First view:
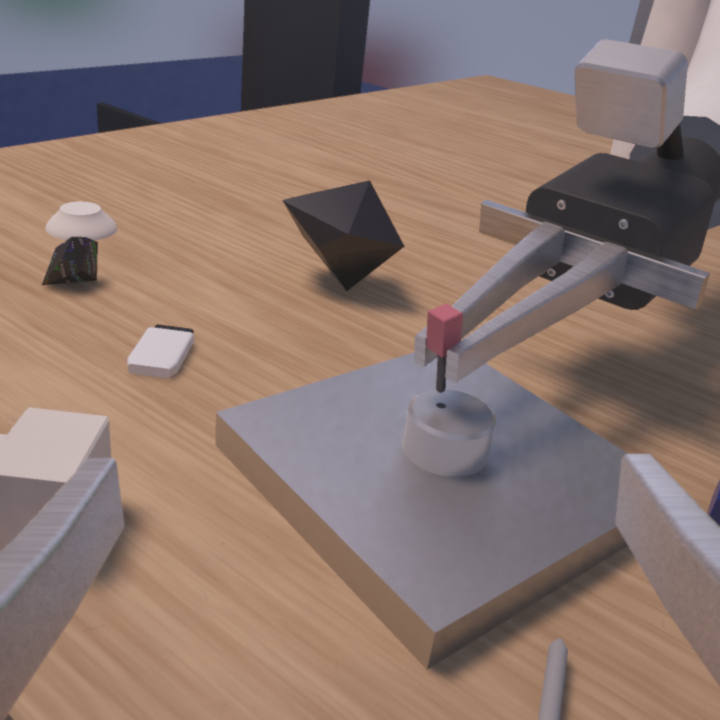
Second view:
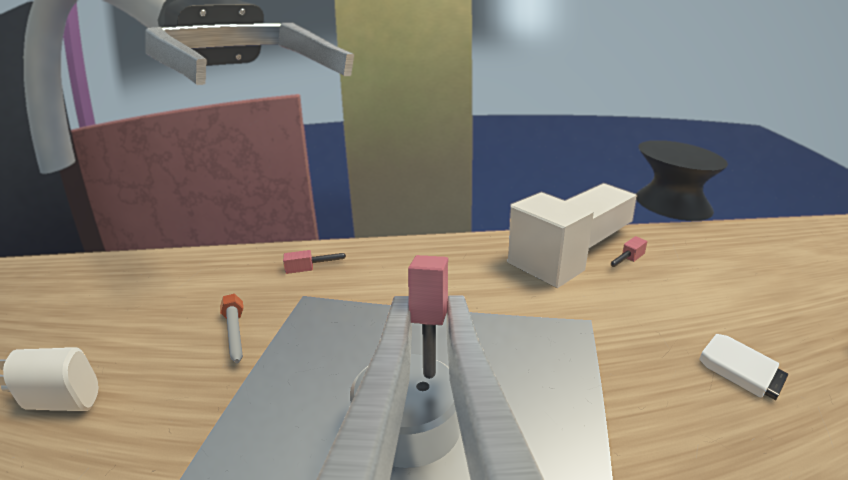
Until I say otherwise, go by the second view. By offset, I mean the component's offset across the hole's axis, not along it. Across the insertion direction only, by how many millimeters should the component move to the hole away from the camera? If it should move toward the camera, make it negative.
+1 mm
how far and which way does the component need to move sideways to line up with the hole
2 mm left
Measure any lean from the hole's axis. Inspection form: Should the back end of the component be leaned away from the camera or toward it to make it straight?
The back end should be leaned 9° toward the camera.
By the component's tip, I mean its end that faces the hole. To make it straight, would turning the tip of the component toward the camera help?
No
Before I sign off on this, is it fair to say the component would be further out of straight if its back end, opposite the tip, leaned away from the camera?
Yes
